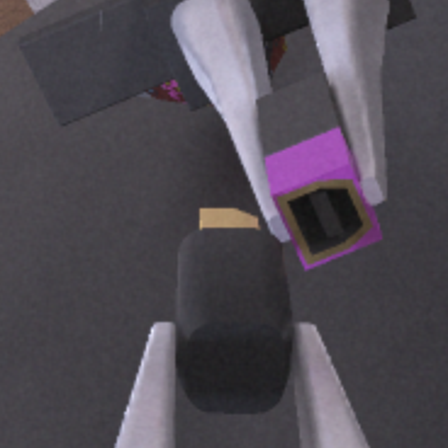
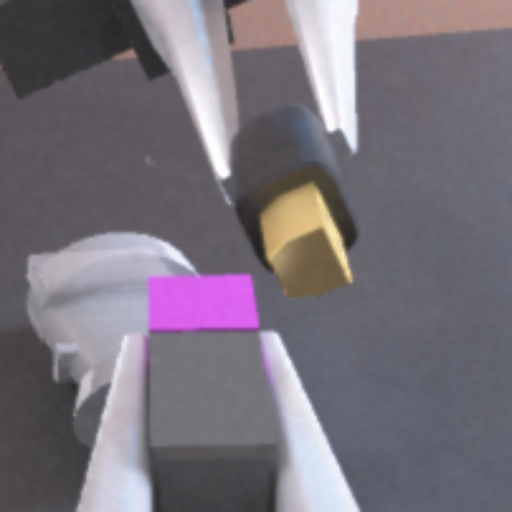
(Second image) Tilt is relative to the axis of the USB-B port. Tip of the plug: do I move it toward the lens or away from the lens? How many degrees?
Toward the lens, 2°
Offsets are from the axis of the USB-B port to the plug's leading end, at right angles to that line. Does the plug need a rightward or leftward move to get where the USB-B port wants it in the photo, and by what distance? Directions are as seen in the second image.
Leftward, 13 mm
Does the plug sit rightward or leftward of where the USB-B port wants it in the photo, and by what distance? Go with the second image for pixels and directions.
Rightward, 13 mm
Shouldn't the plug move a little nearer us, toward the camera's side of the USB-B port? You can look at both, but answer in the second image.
No
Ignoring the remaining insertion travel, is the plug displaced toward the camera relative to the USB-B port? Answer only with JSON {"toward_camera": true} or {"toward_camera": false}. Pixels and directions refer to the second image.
{"toward_camera": true}
